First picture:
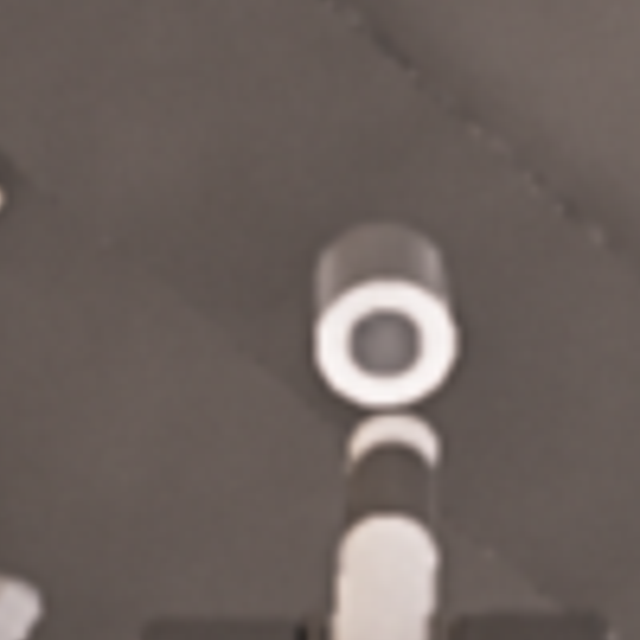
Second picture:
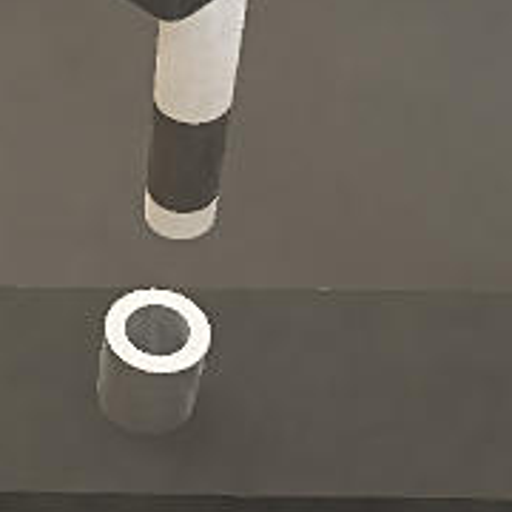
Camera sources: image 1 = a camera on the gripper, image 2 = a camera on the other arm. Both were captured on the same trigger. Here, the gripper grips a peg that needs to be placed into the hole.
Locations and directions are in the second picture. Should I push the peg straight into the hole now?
No. Swing the peg's tail end 3 degrees right and 3 degrees farther from the camera, pivoting on its tip. Then guide it straight in.

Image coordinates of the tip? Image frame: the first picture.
(394, 453)

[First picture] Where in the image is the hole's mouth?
(385, 344)

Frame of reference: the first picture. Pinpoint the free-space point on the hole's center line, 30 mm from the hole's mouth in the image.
(401, 537)

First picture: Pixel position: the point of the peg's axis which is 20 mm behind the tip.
(386, 594)

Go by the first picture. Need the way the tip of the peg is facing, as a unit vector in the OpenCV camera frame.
[0.05, -0.54, 0.84]

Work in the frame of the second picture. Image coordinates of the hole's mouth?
(157, 329)

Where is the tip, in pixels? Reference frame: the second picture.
(179, 212)

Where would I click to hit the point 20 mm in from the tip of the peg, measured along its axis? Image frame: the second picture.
(198, 50)

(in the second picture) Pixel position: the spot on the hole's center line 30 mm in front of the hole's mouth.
(198, 115)

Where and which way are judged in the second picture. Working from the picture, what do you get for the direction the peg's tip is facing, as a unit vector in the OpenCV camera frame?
[0.08, 0.60, 0.80]

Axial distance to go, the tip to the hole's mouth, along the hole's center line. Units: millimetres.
17.9 mm

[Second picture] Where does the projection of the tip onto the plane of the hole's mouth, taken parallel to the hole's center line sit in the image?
(157, 329)

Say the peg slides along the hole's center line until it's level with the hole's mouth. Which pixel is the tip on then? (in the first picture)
(385, 343)

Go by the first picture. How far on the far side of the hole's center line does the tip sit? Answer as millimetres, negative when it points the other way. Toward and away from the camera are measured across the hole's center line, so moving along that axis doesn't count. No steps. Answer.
0.0

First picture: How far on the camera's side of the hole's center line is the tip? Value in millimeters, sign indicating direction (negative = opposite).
0.0
